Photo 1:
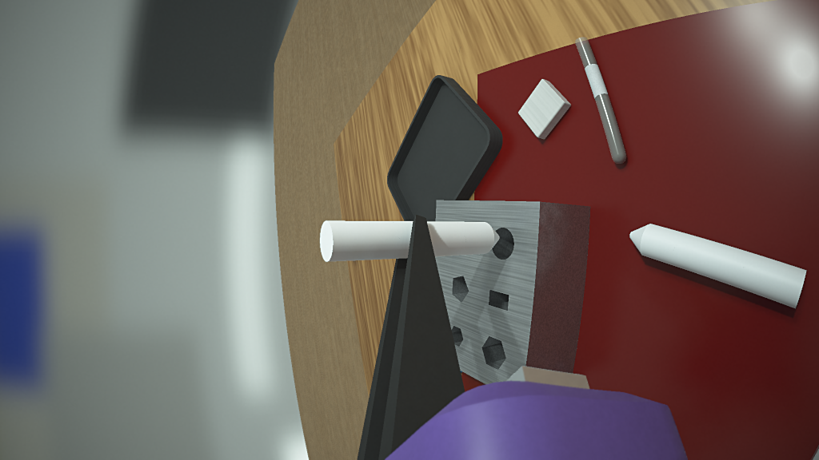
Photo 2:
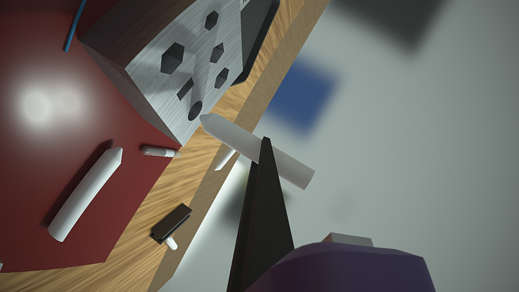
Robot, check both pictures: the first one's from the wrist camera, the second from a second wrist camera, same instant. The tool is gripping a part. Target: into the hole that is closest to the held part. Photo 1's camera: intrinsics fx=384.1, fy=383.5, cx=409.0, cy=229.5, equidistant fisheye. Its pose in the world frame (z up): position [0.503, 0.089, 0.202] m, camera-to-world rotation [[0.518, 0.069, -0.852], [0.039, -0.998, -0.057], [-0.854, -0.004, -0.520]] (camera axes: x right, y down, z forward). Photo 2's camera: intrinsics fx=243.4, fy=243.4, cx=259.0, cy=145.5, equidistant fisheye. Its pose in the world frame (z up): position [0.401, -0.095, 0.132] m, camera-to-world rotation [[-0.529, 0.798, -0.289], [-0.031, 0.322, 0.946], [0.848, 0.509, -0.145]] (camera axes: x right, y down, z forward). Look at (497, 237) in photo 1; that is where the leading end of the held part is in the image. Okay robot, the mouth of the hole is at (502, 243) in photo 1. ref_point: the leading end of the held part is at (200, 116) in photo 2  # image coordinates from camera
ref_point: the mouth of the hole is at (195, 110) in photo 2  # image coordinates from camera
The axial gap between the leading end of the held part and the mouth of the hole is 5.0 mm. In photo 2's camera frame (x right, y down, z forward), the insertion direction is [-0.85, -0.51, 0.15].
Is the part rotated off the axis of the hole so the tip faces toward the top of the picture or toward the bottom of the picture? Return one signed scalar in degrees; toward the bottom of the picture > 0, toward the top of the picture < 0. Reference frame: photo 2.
0

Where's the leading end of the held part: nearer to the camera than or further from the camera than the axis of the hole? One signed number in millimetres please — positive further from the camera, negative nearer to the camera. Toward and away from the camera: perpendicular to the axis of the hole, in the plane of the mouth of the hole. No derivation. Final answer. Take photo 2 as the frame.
3.1
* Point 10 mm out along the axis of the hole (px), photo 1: (489, 243)
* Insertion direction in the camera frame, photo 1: [0.85, 0.00, 0.52]
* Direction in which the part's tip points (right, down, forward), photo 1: [0.86, -0.01, 0.51]
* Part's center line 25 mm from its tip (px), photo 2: (226, 131)
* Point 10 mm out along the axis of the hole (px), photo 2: (205, 116)
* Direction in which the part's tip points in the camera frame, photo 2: [-0.85, -0.50, 0.15]
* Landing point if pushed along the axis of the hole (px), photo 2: (195, 113)
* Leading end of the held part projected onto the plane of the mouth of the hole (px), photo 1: (503, 237)
